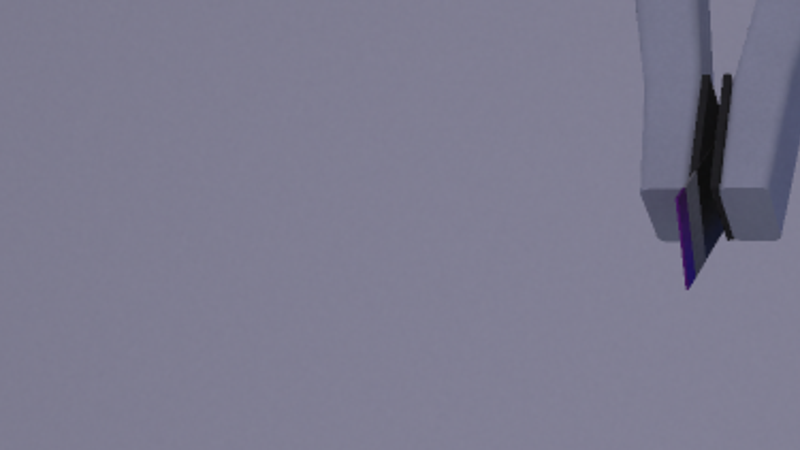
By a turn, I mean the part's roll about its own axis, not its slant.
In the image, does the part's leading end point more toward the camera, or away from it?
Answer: toward

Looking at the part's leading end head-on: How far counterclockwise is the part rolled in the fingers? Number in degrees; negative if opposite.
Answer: -0.2
